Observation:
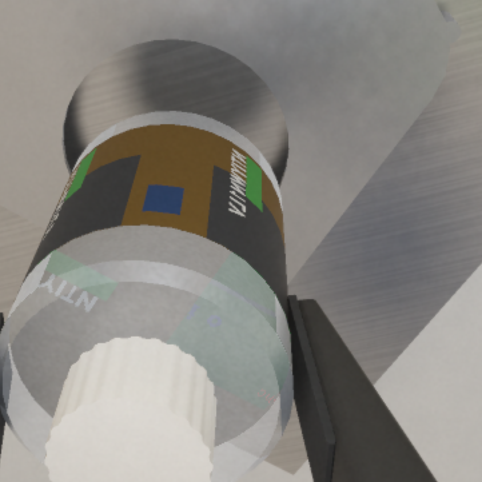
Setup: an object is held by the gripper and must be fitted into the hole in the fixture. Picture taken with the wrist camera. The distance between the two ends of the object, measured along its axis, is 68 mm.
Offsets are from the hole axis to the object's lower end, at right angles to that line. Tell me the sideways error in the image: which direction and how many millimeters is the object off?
Right, 2 mm
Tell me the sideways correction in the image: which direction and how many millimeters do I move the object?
Left, 2 mm
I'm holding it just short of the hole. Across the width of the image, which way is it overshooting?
To the right.
